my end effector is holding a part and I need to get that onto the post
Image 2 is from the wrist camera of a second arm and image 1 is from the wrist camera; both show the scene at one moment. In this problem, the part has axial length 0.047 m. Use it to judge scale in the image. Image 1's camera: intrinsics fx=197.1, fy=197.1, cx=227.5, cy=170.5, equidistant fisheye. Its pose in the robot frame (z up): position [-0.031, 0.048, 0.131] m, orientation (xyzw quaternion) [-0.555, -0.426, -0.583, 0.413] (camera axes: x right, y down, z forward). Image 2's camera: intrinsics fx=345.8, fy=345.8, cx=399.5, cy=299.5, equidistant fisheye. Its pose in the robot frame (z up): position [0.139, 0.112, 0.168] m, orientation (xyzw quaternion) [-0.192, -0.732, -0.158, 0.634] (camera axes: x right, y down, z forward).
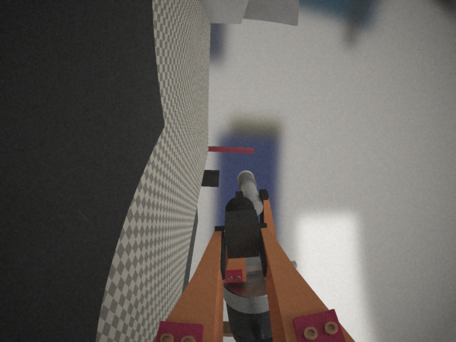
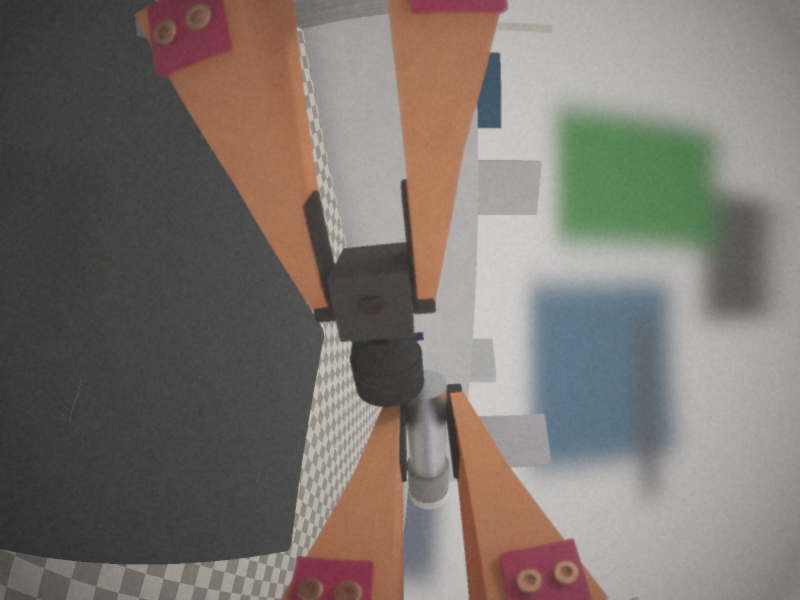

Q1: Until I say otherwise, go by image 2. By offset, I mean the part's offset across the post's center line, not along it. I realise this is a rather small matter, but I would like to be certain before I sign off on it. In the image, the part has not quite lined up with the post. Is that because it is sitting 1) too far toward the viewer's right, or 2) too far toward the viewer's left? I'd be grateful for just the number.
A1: 2
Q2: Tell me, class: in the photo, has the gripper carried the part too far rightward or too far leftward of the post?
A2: It has carried it too far leftward.
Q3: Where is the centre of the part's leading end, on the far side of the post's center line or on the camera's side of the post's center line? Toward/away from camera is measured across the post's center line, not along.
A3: far side
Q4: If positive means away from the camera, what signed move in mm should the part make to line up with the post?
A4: -0.9 mm
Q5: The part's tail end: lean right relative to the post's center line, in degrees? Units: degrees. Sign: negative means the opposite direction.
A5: -1
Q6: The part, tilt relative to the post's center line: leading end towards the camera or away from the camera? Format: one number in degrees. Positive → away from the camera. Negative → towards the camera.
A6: -2
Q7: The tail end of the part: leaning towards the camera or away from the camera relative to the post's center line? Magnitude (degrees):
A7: 2 deg away
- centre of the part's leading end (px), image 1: [239, 209]
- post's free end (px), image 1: [254, 208]
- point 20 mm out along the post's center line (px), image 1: [257, 220]
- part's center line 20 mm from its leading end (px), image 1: [240, 221]
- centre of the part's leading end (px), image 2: [390, 383]
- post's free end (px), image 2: [424, 383]
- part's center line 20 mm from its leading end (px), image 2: [382, 337]
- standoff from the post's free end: 0.6 mm
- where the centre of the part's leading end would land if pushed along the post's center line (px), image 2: [390, 385]
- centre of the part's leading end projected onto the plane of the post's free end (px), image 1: [239, 209]
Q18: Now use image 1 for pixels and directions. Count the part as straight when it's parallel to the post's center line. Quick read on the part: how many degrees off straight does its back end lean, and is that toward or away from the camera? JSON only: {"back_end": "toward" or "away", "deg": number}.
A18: {"back_end": "toward", "deg": 2}
